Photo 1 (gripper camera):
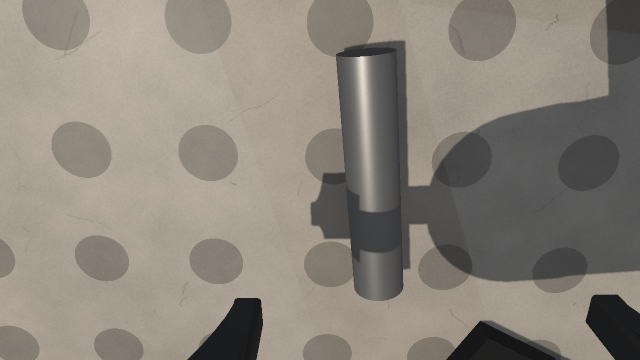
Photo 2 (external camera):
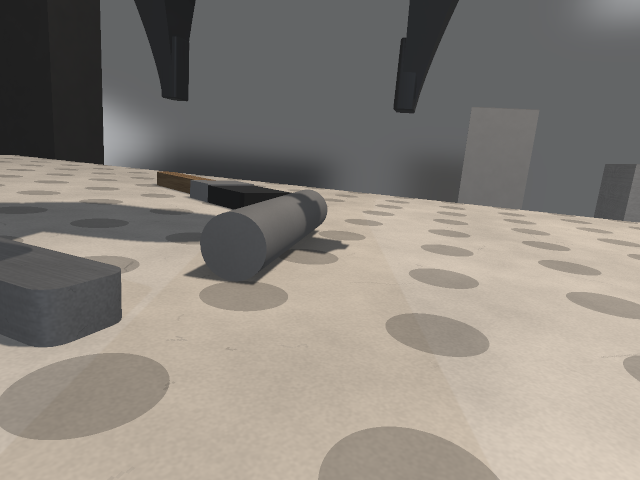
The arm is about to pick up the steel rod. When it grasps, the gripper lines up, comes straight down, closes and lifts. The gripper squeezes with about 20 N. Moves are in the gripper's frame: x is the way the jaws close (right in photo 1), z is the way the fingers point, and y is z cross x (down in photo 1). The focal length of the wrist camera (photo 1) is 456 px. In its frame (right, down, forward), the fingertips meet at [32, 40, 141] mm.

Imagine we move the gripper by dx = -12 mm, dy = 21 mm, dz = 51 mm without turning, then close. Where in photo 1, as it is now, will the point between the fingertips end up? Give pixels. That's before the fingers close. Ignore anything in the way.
[369, 272]

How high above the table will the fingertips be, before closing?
8 mm

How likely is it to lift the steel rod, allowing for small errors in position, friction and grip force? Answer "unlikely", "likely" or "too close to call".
likely

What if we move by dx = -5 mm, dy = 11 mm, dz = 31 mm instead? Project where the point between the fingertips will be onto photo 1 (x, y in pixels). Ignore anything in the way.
[393, 282]

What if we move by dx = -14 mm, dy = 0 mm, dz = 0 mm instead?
[377, 310]

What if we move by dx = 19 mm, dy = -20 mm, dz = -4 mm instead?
[498, 260]

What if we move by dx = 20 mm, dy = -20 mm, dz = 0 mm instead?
[497, 253]

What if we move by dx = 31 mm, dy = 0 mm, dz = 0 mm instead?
[524, 309]

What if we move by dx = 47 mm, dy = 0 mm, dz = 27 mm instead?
[538, 259]

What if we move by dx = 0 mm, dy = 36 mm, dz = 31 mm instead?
[402, 333]
